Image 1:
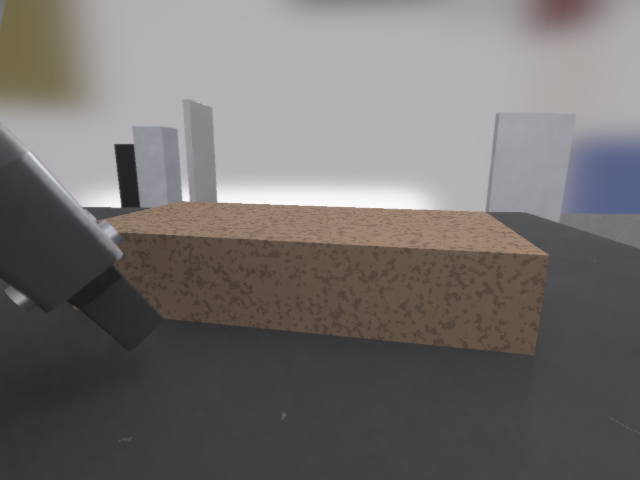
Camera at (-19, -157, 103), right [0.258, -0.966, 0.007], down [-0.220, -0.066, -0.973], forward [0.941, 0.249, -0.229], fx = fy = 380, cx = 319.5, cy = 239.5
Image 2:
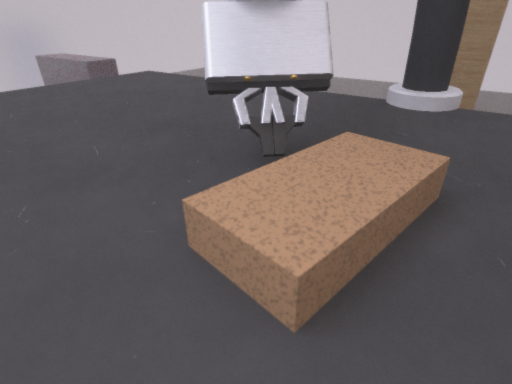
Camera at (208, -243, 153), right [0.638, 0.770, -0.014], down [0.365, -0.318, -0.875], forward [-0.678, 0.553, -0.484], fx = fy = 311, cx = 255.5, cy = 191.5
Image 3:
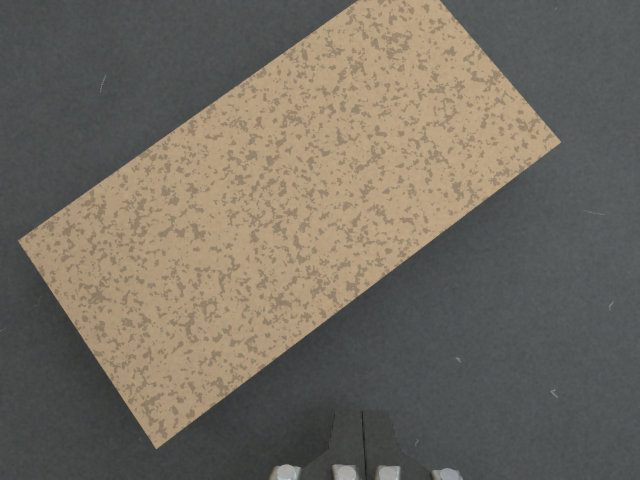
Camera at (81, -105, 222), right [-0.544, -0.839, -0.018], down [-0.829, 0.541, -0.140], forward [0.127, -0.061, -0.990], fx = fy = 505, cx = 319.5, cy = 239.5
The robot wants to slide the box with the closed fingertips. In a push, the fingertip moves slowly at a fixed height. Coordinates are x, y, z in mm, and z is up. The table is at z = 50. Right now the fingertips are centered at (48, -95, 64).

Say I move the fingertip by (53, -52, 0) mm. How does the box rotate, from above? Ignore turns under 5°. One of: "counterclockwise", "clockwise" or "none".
counterclockwise

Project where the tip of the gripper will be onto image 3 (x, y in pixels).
(404, 184)

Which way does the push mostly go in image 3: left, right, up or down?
up

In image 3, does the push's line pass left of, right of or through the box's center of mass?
Right of it

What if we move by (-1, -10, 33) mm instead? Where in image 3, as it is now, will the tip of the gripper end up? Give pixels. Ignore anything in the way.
(406, 433)

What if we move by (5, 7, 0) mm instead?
(333, 419)
